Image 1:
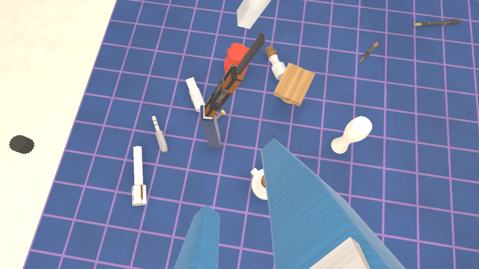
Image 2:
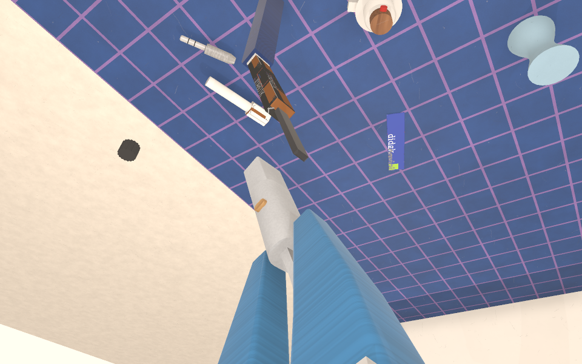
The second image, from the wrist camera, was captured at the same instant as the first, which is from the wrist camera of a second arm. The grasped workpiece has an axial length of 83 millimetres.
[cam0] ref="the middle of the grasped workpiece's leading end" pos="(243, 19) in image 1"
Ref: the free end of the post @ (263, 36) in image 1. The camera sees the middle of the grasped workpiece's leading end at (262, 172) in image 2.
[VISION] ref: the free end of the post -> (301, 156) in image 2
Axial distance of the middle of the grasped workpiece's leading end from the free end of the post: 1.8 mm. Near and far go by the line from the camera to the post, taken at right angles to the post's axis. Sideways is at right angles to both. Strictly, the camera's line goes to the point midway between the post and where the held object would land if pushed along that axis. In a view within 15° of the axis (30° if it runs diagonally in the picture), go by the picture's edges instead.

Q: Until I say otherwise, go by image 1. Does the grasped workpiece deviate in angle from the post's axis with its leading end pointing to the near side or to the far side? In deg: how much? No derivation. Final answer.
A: Near side, 1.7 degrees

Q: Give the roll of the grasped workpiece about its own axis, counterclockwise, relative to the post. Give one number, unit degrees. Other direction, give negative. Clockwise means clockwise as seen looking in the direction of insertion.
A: 0.0

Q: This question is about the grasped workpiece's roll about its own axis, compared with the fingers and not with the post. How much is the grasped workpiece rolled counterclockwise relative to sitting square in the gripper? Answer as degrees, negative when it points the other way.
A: 0.0

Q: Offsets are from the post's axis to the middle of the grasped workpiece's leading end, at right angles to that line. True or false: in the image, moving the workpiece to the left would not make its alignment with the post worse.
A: False
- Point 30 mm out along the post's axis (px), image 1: (281, 11)
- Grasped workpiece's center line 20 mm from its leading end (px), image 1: (255, 2)
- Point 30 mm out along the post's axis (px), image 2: (317, 190)
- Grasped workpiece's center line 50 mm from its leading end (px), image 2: (286, 236)
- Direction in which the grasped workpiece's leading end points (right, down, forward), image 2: [-0.24, -0.48, 0.84]
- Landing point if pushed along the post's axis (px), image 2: (261, 170)
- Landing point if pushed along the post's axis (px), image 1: (242, 21)
